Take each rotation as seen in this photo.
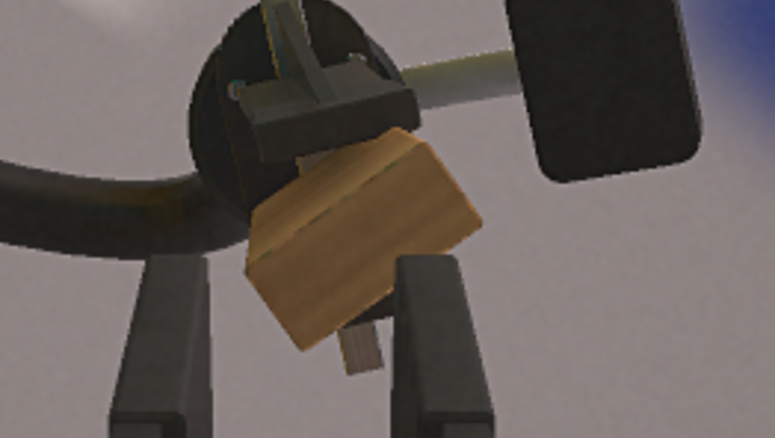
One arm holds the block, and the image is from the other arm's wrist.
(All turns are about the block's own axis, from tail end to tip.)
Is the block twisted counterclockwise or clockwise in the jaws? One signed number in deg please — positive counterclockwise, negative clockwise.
22
